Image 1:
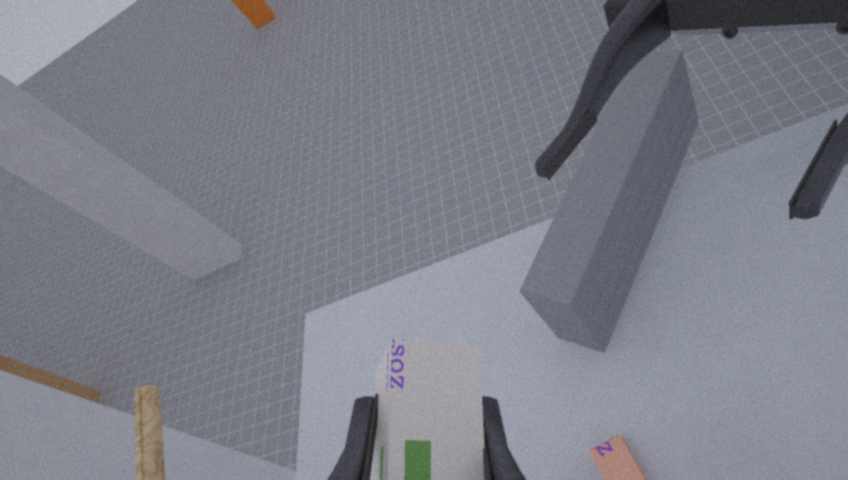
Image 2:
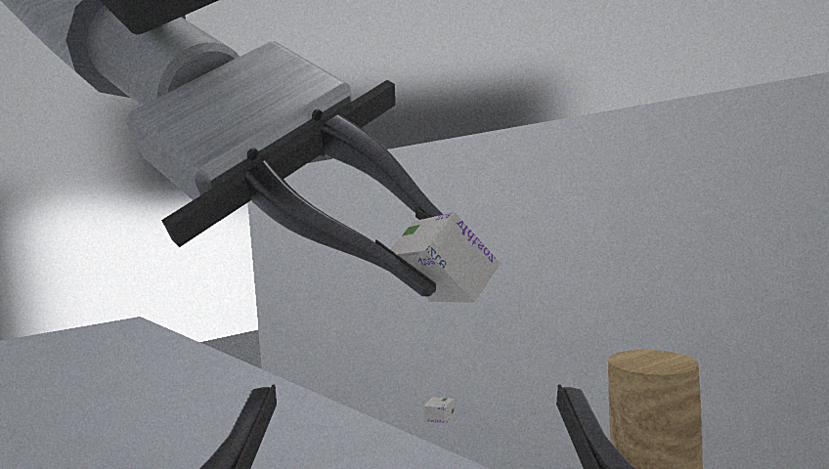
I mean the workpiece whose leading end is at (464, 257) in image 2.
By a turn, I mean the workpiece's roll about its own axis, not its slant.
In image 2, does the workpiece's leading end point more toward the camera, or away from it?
toward
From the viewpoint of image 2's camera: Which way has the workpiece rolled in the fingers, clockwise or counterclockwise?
counterclockwise
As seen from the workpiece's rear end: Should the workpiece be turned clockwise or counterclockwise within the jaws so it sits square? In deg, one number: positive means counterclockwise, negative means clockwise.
11
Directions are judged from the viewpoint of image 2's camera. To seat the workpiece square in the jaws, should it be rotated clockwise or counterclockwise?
clockwise
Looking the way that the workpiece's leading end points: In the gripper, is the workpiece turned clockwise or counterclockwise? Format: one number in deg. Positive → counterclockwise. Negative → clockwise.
-11
